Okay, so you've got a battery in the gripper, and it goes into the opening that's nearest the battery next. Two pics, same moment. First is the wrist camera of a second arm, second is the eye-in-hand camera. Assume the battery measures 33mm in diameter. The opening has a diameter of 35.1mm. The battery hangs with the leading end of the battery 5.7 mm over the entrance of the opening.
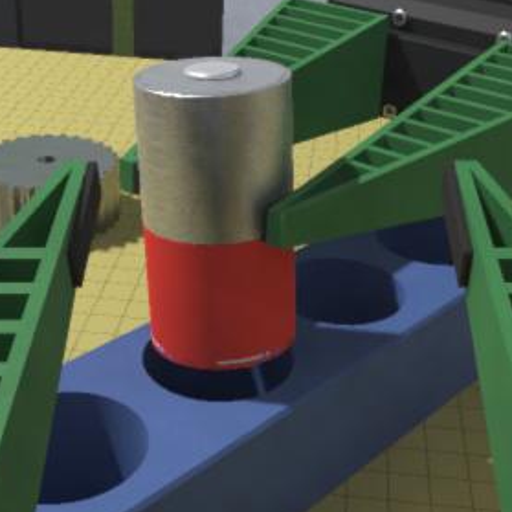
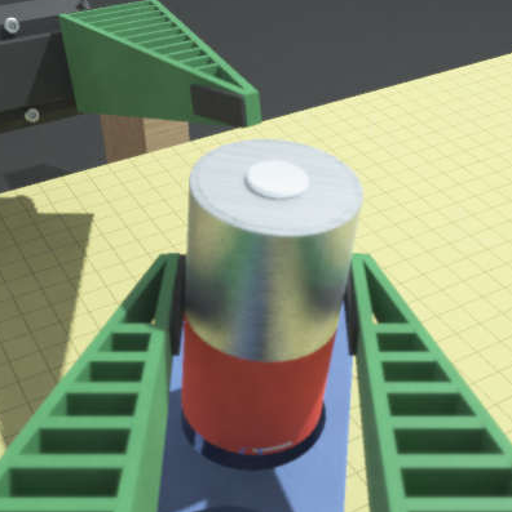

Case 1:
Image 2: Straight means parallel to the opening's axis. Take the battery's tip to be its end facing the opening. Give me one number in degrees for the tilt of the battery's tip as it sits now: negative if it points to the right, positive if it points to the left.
+5°
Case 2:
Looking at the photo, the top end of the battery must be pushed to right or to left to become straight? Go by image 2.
left
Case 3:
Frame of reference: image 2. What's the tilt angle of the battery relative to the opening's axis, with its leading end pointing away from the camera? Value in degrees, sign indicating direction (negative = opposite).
+1
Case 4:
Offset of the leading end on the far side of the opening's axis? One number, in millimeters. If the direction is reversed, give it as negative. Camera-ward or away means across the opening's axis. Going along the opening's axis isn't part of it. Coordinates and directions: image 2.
-1.3
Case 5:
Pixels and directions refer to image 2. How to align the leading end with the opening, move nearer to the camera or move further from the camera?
Further
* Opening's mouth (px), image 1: (218, 356)
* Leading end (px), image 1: (223, 333)
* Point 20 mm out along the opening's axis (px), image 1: (221, 280)
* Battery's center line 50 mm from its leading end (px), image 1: (214, 124)
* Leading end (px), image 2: (251, 399)
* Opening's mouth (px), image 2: (253, 412)
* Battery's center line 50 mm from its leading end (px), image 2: (271, 229)
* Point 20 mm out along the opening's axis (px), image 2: (252, 352)
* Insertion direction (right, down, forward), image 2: [0.00, 0.77, 0.63]
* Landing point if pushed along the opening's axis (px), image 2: (252, 416)
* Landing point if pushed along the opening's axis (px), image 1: (223, 354)
